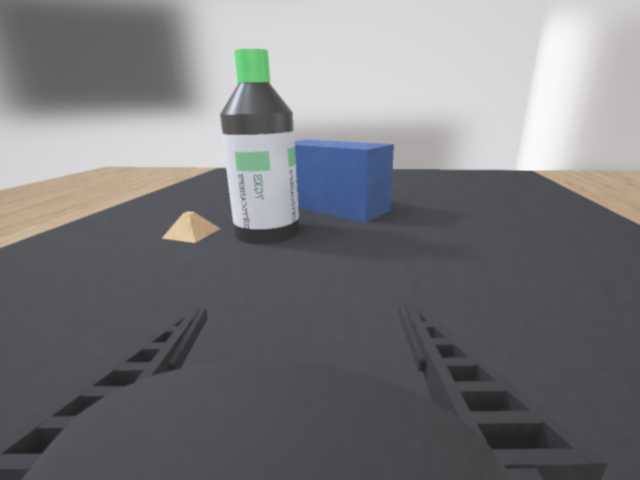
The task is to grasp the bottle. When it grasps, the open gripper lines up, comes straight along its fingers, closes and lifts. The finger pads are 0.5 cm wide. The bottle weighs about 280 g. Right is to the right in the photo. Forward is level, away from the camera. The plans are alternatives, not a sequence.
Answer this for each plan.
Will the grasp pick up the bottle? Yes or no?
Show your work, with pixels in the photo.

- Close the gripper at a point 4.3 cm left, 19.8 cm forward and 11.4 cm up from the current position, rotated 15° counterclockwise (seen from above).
Open fingertips: (205, 50) and (298, 51)
Their height above the table: 15.8 cm
Way in: clear.
The fingers overlap it by 0.5 cm from their tips.
They meet a corner or a slope.
That's too steep for friction to hold.
Answer: No

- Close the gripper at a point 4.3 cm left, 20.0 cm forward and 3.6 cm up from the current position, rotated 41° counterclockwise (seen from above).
Open fingertips: (224, 154) and (295, 146)
Their height above the table: 8.0 cm
Way in: clear.
The fingers overlap it by 2.4 cm from their tips.
Width at the pads: 6.0 cm
Once gripped, the pads press on it about 15° from head-on.
Weight: about 280 g
Center of mass: (261, 166)
The pads can hold that.
Answer: Yes

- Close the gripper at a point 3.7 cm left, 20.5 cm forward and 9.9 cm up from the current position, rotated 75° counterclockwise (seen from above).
Open fingertips: (243, 68) and (280, 74)
Their height above the table: 14.3 cm
Way in: clear.
The fingers overlap it by 0.5 cm from their tips.
They meet a corner or a slope.
That's too steep for friction to hold.
Answer: No

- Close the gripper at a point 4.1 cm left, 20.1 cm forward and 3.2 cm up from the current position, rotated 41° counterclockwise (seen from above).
Open fingertips: (228, 159) and (298, 150)
Their height above the table: 7.6 cm
Way in: clear.
The fingers overlap it by 2.3 cm from their tips.
Width at the pads: 5.9 cm
Once gripped, the pads press on it about 15° from head-on.
Weight: about 280 g
Center of mass: (261, 166)
The pads can hold that.
Answer: Yes

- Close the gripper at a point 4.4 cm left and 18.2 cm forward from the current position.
Open fingertips: (221, 196) and (304, 194)
Their height above the table: 4.4 cm
Way in: clear.
The fingers overlap it by 0.6 cm from their tips.
They meet a corner or a slope.
That's too steep for friction to hold.
Answer: No
